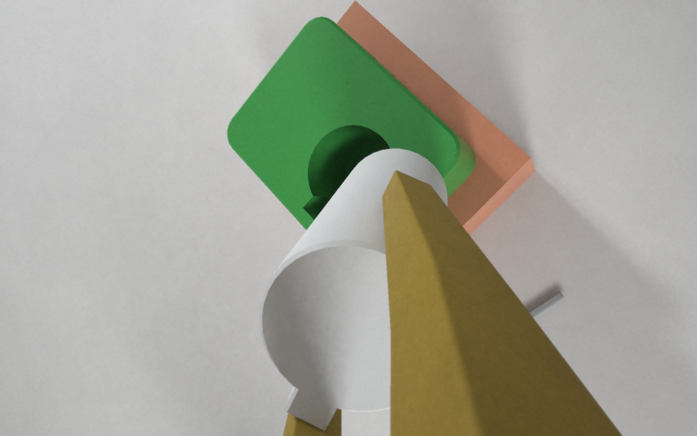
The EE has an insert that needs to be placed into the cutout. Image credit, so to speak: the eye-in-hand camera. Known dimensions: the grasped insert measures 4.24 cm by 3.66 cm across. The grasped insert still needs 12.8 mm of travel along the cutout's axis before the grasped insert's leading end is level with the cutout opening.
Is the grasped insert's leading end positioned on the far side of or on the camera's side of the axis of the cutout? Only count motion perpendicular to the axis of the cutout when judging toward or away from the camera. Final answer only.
camera's side
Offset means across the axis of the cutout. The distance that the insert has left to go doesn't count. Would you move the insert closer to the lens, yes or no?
No
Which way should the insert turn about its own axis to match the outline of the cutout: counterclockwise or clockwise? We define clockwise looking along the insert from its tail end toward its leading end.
clockwise
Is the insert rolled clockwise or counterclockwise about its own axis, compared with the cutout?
counterclockwise
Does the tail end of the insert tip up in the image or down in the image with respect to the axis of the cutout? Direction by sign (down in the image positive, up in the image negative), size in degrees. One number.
15
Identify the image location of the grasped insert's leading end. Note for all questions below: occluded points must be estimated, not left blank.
[395, 199]
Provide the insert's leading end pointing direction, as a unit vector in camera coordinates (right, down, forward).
[0.17, -0.30, 0.94]
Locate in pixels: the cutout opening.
[350, 172]
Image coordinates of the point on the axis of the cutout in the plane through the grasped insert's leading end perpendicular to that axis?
[337, 169]
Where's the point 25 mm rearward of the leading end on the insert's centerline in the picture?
[388, 220]
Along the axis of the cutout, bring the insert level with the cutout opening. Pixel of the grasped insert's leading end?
[404, 200]
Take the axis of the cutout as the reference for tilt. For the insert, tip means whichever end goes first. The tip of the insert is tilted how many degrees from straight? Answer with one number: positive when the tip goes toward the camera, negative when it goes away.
-14°
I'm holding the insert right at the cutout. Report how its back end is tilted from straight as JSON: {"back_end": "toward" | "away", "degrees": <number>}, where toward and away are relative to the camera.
{"back_end": "toward", "degrees": 14}
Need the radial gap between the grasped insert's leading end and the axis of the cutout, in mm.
24.7
